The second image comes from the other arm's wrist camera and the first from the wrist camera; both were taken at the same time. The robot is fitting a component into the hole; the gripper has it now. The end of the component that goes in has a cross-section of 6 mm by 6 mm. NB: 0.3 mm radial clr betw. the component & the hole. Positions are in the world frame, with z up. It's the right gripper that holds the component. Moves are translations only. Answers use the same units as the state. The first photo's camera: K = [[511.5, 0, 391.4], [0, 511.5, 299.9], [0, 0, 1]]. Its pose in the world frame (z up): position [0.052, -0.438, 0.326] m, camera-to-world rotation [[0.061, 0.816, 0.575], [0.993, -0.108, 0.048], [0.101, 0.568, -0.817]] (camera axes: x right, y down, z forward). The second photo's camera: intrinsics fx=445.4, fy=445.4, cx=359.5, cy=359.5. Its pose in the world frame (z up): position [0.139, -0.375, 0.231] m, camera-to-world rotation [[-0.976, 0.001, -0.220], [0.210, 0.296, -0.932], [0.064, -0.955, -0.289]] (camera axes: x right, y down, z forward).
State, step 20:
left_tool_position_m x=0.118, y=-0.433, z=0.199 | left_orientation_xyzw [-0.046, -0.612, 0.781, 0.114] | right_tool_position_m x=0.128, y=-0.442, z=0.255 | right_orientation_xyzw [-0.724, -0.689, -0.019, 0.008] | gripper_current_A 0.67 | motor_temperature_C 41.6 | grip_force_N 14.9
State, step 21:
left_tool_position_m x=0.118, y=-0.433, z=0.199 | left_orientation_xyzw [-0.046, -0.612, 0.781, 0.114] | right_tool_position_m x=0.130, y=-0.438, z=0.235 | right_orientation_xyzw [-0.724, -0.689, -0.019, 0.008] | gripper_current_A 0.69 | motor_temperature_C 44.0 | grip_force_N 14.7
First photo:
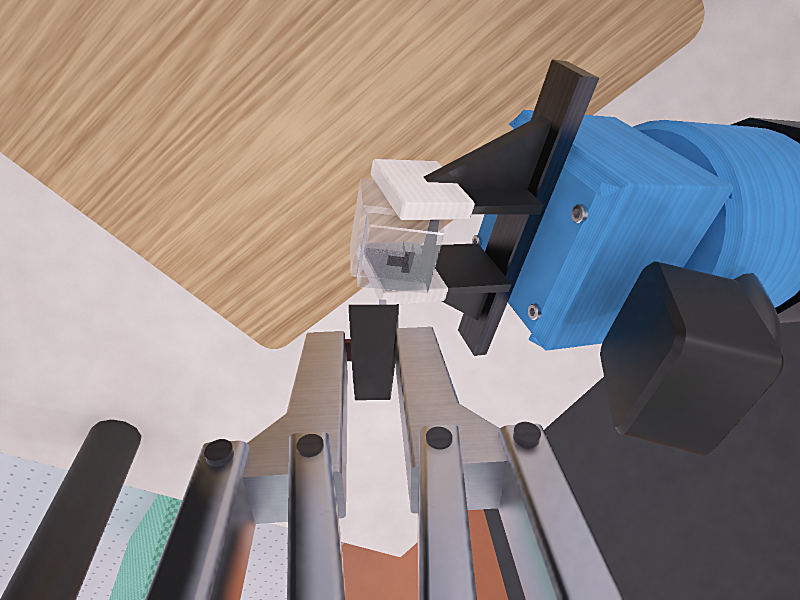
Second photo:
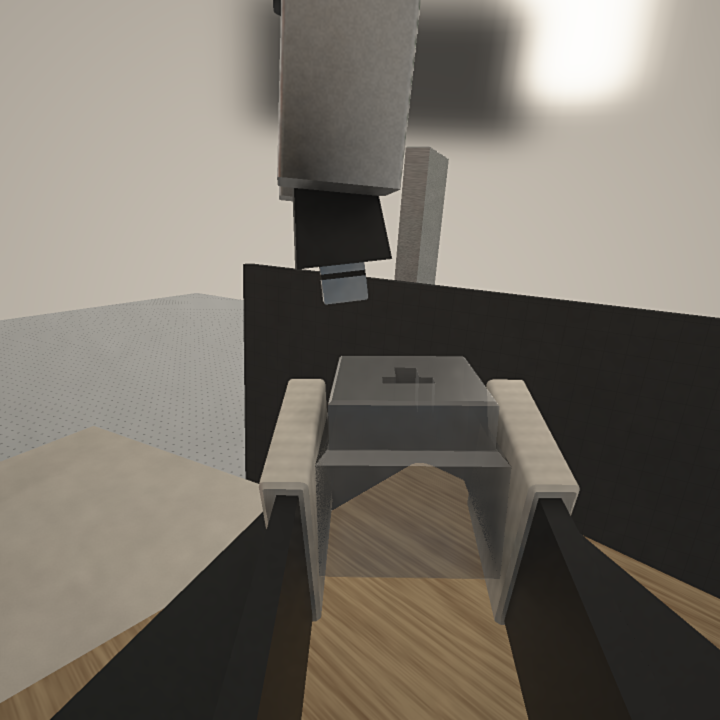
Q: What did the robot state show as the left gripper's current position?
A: x=0.118, y=-0.433, z=0.199
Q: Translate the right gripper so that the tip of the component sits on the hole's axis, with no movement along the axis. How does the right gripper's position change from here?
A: x=-0.007, y=0.008, z=0.001
